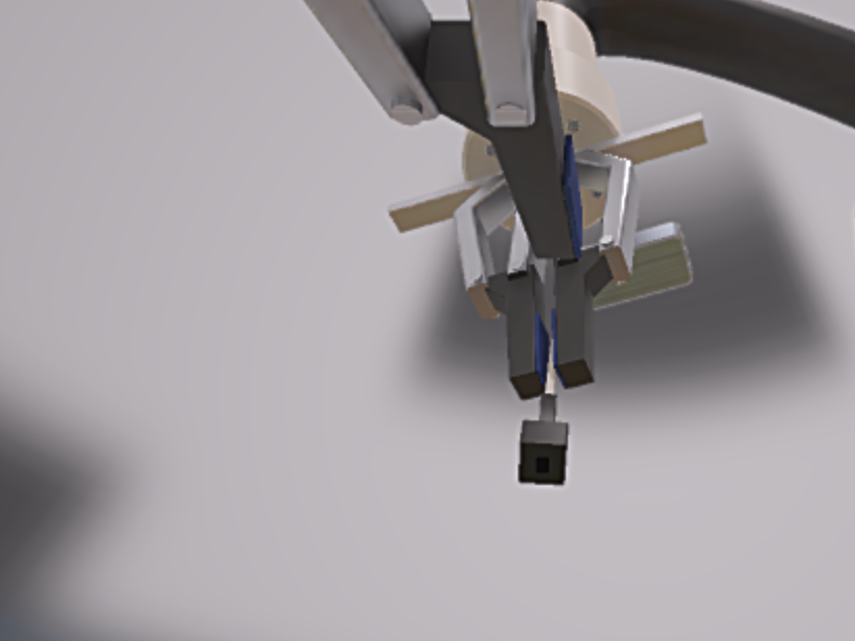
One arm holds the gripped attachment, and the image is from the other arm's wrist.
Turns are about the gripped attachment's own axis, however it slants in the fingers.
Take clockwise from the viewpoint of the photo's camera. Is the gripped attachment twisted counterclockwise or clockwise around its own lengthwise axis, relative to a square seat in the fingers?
Clockwise
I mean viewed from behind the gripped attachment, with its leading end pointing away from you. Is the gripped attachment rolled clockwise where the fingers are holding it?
No
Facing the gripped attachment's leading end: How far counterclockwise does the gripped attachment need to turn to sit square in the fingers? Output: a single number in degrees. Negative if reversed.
+22
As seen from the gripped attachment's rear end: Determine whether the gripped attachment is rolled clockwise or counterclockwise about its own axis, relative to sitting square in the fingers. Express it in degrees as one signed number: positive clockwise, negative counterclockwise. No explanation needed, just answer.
-22
